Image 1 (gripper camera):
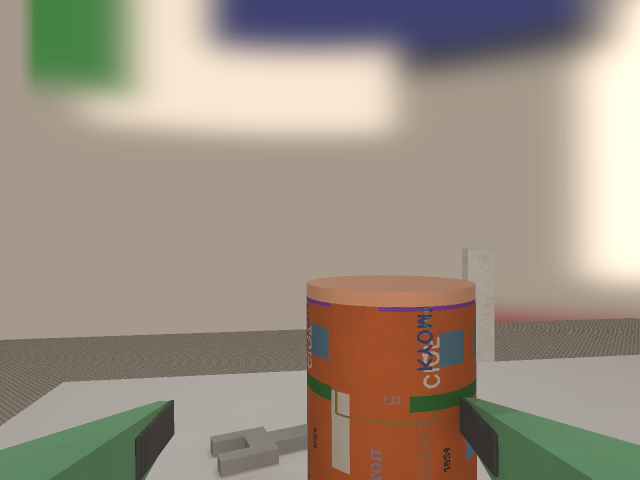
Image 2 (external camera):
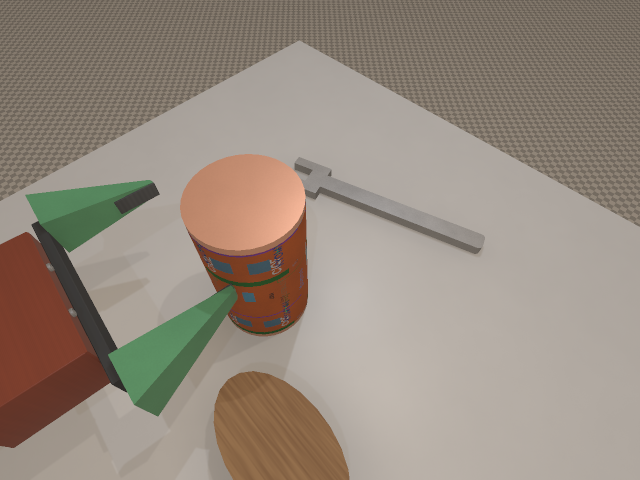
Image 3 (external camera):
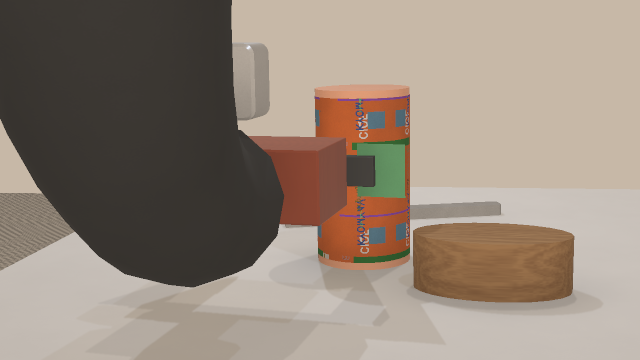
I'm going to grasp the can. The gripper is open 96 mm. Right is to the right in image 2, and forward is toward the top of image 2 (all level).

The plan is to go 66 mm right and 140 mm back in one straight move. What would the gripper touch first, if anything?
Nothing
